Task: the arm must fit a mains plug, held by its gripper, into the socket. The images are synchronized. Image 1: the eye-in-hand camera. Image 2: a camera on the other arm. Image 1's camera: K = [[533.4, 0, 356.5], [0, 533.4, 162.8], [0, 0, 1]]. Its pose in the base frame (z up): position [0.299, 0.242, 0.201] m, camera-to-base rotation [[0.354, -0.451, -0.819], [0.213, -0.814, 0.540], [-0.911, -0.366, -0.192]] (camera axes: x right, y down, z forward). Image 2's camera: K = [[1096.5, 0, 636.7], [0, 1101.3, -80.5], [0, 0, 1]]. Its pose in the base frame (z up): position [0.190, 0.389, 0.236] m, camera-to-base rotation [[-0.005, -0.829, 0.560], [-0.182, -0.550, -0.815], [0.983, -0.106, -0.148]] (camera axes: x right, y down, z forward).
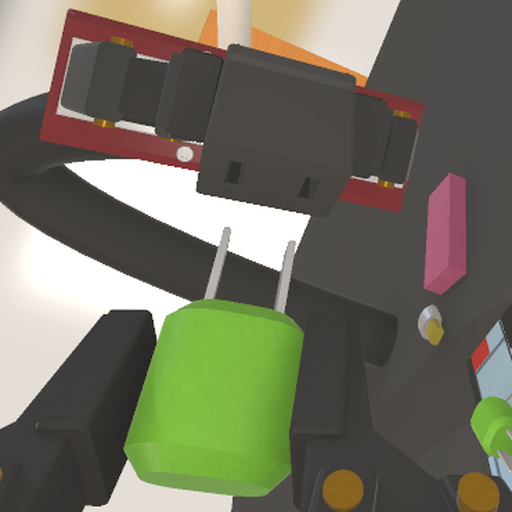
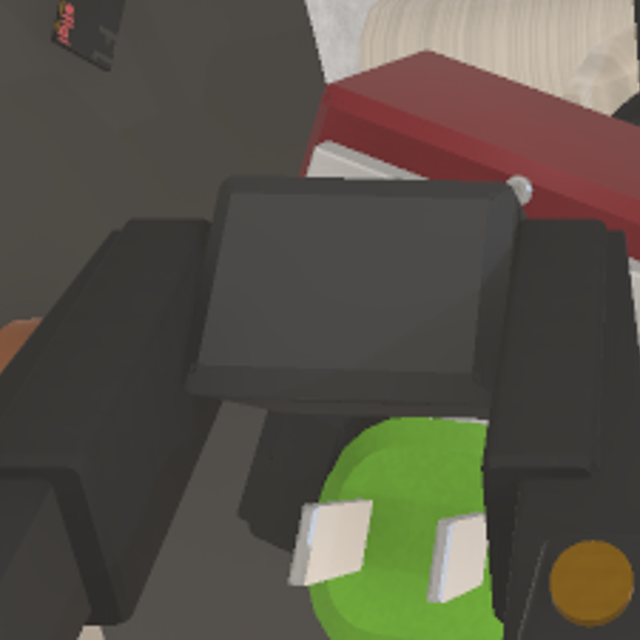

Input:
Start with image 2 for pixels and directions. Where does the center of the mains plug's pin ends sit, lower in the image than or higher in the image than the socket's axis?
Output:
lower
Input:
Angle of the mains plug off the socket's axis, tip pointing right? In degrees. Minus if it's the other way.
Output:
-4
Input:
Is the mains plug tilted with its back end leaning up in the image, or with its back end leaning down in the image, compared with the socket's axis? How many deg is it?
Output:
1° up
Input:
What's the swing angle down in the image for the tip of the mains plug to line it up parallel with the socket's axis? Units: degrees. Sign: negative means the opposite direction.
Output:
-1
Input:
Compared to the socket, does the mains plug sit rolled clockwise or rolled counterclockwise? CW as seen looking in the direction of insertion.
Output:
counterclockwise
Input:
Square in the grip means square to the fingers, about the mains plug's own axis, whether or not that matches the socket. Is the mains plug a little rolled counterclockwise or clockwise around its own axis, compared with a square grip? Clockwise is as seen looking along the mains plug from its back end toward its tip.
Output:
clockwise
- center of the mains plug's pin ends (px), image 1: [258, 240]
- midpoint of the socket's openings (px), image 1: [271, 182]
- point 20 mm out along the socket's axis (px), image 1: [255, 293]
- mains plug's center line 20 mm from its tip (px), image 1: [236, 339]
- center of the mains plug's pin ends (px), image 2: [370, 553]
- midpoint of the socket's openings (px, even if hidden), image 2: [411, 322]
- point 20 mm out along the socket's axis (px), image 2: [448, 347]
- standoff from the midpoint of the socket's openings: 1.2 mm
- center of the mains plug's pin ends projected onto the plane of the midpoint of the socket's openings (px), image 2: [367, 553]
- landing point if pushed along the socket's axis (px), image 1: [259, 234]
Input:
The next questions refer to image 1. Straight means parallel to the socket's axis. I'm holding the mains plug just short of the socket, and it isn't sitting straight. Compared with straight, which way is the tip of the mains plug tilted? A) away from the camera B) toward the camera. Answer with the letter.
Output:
A
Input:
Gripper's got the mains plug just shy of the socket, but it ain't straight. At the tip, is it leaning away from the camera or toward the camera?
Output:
Away
